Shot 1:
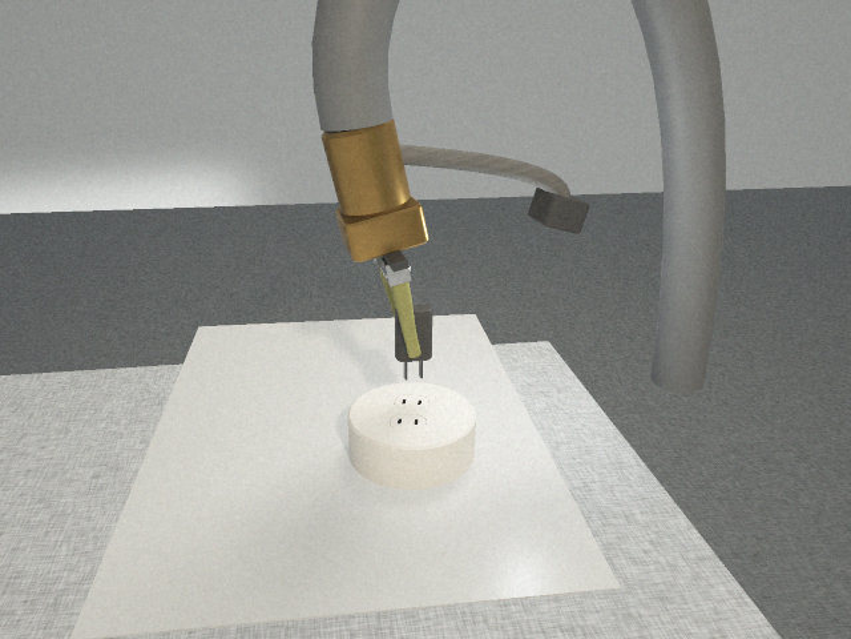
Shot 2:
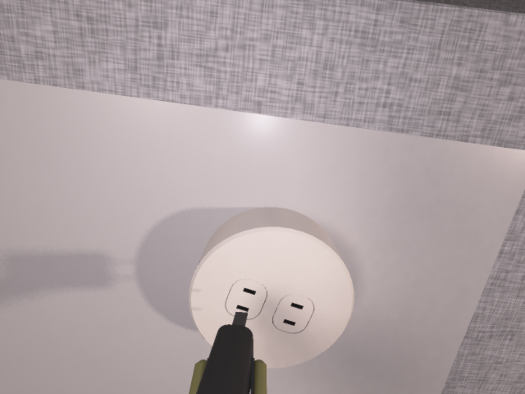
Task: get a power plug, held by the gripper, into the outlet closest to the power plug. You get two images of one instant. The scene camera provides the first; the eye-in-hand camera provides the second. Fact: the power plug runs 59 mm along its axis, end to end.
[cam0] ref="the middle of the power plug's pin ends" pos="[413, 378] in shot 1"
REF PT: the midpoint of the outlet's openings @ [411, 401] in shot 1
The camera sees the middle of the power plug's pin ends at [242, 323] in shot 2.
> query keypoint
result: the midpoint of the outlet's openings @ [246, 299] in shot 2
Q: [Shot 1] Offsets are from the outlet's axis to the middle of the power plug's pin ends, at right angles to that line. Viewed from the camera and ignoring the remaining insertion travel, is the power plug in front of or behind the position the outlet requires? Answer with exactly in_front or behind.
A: behind
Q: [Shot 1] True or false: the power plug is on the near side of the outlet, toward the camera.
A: False
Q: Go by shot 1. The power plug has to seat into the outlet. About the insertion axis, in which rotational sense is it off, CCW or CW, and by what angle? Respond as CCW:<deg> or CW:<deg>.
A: CCW:20
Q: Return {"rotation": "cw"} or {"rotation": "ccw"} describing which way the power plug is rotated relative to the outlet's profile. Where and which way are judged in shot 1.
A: {"rotation": "ccw"}
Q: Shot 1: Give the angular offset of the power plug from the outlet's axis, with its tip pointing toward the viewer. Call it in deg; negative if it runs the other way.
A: +6
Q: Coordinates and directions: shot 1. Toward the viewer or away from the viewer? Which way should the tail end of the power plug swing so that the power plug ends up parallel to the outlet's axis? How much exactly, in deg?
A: 6 deg toward
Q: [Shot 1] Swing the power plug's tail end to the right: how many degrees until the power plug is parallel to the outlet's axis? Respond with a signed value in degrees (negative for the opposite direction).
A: -1
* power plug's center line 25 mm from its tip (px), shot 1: [413, 348]
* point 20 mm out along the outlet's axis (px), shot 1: [411, 379]
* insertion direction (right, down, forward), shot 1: [0.00, 0.93, 0.38]
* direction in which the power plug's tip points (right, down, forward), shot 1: [-0.01, 0.96, 0.29]
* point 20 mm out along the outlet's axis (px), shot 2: [243, 324]
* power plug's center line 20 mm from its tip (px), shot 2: [234, 354]
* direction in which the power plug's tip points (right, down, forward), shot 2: [0.09, -0.24, 0.97]
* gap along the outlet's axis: 0.0206 m
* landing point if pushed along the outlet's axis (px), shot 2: [244, 298]
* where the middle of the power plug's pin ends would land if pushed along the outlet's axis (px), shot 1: [413, 401]
